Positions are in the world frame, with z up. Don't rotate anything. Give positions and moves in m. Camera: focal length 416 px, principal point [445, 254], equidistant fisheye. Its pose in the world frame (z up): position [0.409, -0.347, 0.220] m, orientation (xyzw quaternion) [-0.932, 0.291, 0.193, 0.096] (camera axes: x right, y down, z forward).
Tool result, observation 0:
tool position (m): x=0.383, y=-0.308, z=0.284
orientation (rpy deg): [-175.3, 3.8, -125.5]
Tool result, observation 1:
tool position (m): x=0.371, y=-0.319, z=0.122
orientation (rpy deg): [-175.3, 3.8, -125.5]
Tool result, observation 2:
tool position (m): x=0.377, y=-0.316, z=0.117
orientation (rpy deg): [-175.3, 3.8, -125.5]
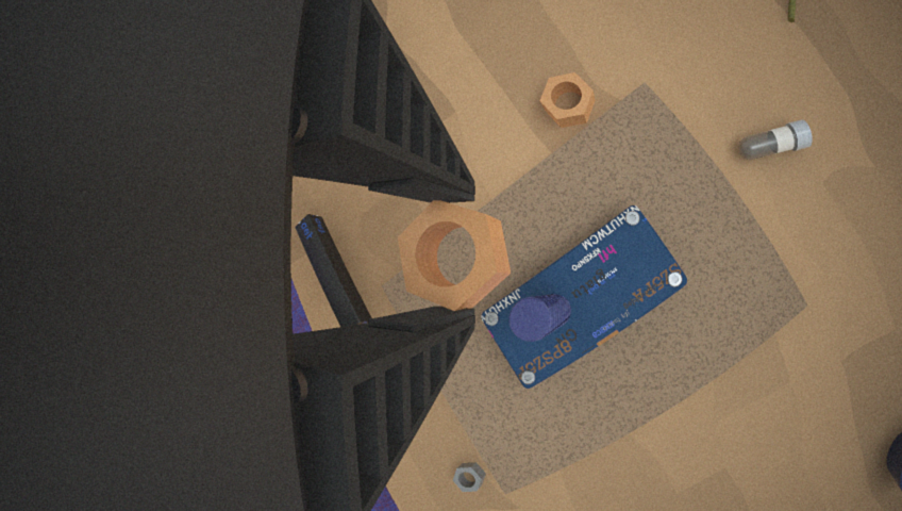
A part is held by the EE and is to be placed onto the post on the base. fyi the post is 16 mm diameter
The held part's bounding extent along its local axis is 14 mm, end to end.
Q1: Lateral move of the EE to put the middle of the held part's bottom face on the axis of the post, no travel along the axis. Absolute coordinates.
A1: x=0.376, y=-0.340, z=0.117

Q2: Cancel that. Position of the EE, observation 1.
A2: x=0.371, y=-0.319, z=0.122

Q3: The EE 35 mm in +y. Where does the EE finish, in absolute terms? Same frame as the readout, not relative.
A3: x=0.377, y=-0.281, z=0.117
